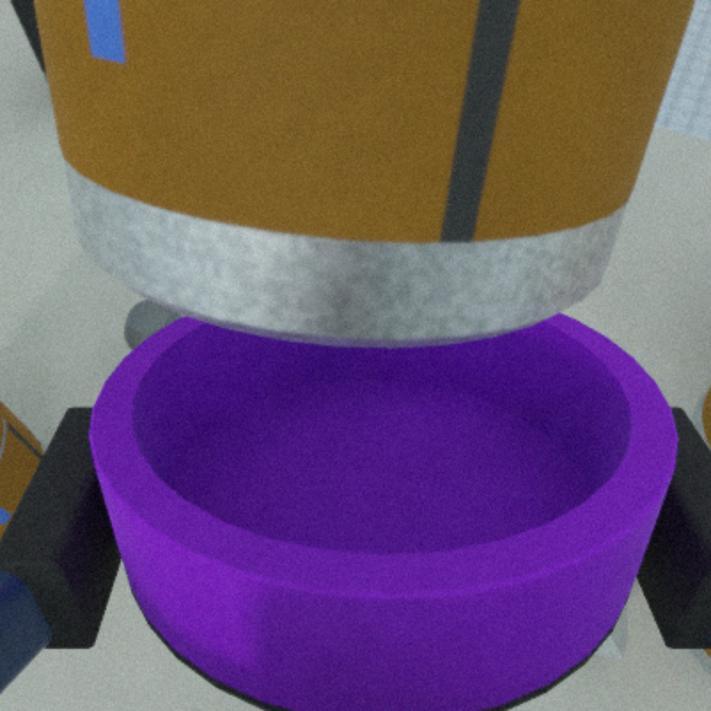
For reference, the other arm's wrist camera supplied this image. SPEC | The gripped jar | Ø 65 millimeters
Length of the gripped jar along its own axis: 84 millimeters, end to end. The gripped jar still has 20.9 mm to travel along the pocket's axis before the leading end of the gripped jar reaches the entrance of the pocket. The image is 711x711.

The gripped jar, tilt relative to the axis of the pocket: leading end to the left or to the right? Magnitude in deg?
left, 4.8°
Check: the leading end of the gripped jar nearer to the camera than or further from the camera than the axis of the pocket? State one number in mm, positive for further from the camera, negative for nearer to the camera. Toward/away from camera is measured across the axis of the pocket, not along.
2.5
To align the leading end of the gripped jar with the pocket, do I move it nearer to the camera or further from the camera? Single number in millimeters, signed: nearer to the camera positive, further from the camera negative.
2.5
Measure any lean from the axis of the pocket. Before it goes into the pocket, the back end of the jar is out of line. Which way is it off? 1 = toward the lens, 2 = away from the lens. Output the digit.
1
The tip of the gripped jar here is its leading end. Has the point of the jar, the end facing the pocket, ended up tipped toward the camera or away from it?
Away from it
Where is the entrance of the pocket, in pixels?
[377, 380]
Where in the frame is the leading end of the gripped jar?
[343, 231]
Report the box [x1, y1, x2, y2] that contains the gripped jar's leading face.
[96, 165, 583, 346]
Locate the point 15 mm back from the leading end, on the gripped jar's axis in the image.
[352, 104]
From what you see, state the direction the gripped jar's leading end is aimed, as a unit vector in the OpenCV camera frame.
[-0.07, 0.80, 0.59]
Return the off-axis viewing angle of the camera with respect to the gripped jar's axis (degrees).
70.5°
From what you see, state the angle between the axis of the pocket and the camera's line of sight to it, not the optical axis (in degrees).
59.5°
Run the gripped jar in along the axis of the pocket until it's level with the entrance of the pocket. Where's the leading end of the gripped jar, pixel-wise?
[344, 371]
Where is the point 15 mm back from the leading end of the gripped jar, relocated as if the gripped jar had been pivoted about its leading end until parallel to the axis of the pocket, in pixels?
[342, 103]
